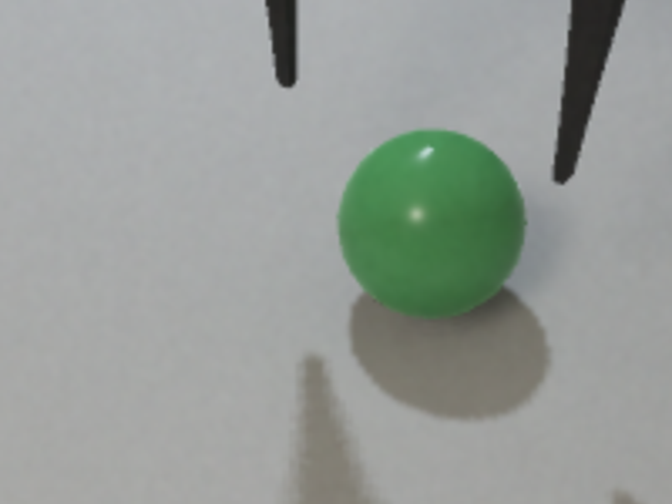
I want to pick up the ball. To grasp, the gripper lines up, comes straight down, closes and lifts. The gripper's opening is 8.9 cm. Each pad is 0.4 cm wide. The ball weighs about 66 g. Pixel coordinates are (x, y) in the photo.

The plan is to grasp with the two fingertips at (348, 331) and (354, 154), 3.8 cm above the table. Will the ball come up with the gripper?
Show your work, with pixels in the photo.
Way in: clear.
The fingers overlap it by 1.1 cm from their tips.
They only catch its edge, so the first finger pushes it aside.
Answer: No
